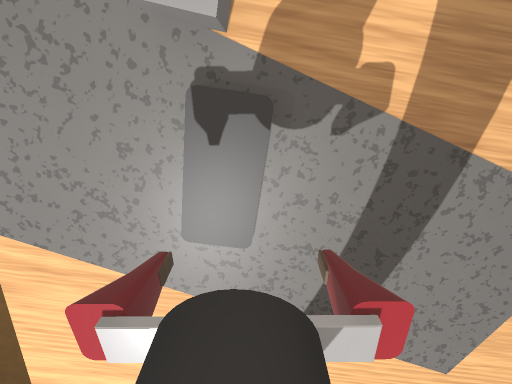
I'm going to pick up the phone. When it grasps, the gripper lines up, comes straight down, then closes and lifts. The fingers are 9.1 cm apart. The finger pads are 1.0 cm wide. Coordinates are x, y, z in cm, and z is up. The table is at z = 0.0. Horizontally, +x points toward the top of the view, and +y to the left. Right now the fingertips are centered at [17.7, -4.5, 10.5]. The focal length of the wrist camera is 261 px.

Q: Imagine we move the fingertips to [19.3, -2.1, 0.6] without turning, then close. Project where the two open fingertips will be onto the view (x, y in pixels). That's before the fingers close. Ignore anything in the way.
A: [176, 177] and [271, 176]

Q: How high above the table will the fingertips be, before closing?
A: 0.6 cm

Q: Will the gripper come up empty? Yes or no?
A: No
